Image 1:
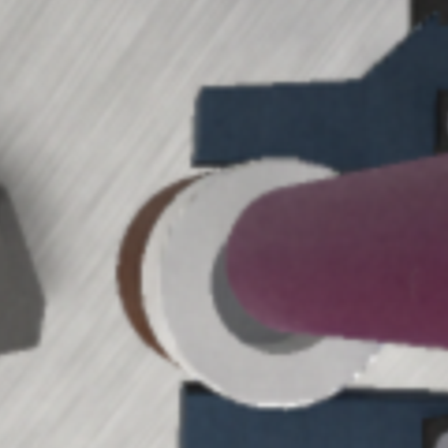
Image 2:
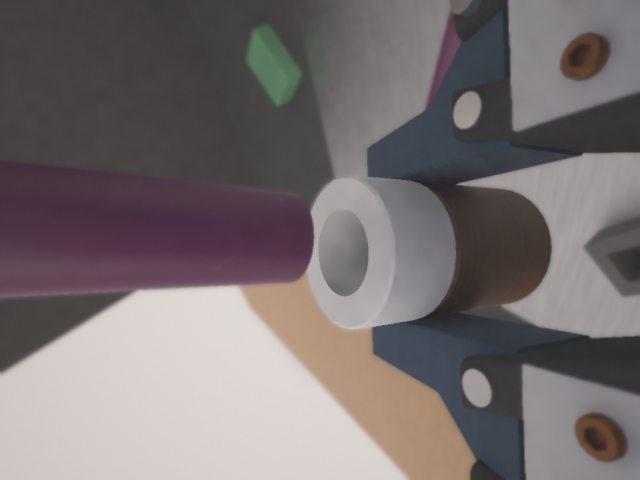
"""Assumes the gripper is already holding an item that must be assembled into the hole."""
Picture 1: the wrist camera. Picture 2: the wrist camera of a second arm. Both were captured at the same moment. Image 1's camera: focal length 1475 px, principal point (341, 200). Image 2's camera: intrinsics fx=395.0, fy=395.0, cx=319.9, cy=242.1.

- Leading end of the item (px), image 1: (296, 259)
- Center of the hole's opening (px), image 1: (281, 282)
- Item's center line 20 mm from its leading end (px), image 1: (372, 255)
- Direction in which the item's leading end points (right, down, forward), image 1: [-0.33, 0.05, 0.94]
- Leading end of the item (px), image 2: (287, 237)
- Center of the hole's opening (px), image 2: (341, 252)
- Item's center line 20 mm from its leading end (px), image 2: (148, 233)
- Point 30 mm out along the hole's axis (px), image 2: (141, 260)
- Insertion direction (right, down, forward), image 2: [0.85, -0.02, 0.52]
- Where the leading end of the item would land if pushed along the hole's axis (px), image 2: (338, 237)
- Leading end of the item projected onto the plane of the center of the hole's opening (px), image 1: (276, 257)
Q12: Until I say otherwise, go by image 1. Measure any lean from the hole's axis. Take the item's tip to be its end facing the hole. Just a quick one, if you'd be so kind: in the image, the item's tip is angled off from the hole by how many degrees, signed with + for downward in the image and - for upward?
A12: +2°
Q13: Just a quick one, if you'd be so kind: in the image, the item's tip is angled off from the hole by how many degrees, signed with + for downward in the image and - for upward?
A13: +2°
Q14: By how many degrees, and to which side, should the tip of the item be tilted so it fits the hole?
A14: 5° to the right
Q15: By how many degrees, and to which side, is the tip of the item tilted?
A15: 5° to the left
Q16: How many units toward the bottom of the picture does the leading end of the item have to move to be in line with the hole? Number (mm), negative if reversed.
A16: +2.5
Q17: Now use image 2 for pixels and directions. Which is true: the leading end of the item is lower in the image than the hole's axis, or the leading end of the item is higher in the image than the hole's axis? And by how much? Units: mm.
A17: 2.5 mm higher
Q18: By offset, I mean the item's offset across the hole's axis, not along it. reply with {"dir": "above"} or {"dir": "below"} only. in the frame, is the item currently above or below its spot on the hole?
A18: {"dir": "above"}
